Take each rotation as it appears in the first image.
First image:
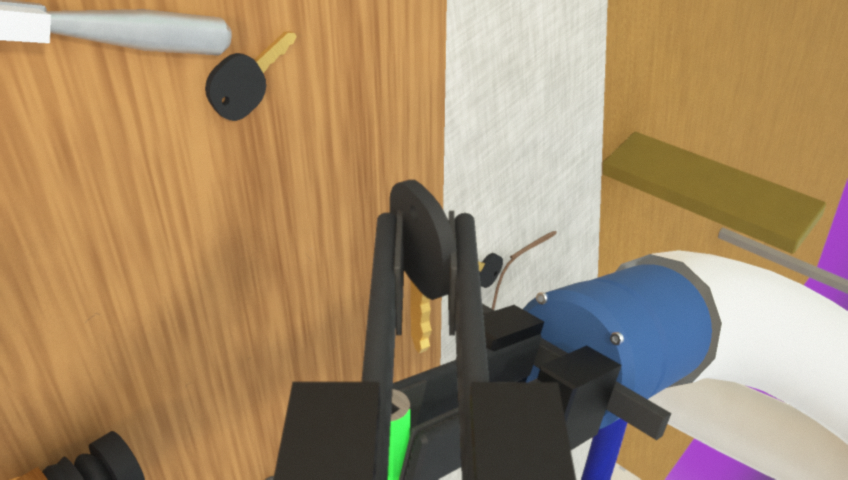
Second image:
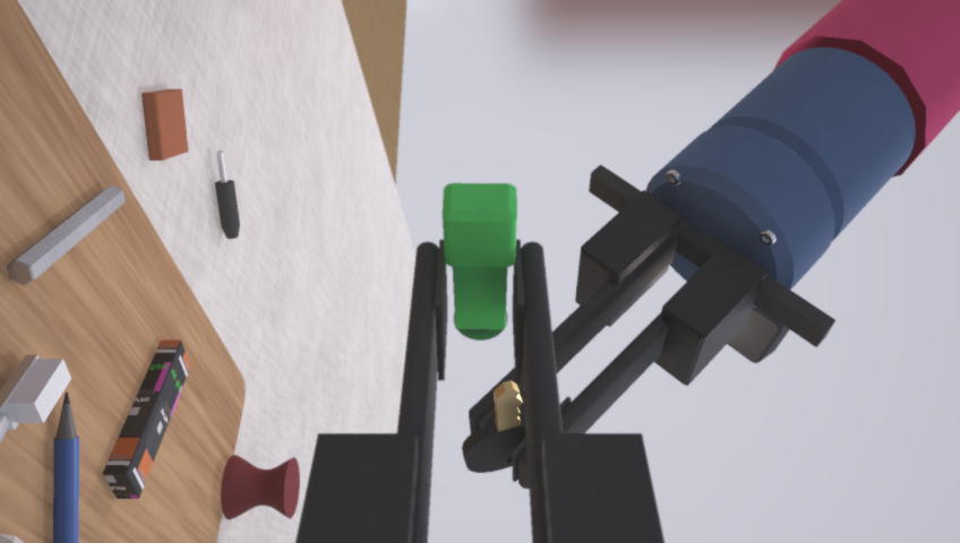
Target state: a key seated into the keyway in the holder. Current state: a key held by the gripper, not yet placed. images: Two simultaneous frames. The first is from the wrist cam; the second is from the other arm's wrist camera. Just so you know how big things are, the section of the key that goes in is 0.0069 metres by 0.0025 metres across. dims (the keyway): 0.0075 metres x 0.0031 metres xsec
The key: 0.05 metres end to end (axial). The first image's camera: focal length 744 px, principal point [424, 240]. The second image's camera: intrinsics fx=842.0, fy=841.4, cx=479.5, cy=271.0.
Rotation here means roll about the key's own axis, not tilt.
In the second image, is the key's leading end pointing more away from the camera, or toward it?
Toward
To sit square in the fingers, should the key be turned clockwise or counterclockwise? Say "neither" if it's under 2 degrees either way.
Clockwise
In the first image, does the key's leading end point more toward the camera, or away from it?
Away
